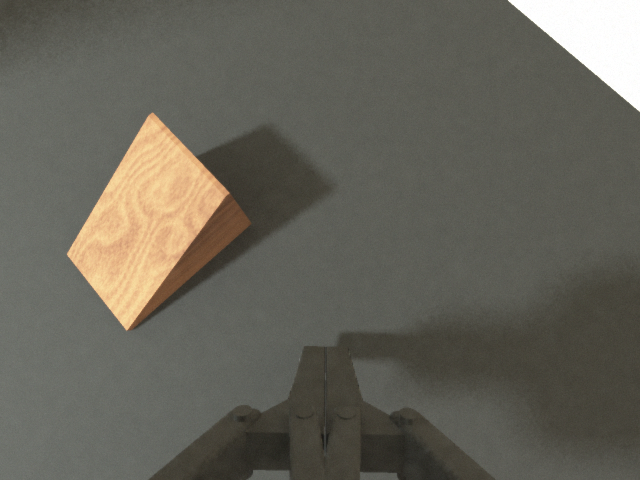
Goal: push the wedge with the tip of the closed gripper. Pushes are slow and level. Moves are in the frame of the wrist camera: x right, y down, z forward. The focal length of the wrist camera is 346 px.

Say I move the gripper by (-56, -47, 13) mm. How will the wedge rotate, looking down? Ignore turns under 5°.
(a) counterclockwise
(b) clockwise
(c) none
c
